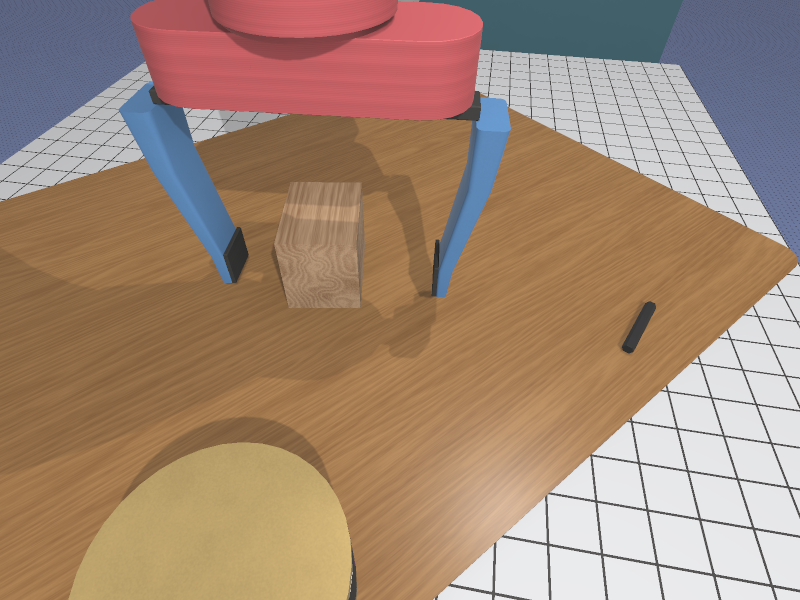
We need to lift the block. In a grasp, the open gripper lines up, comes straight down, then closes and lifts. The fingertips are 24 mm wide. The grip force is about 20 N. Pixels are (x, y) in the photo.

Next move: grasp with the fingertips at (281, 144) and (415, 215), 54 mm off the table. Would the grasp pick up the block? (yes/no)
no
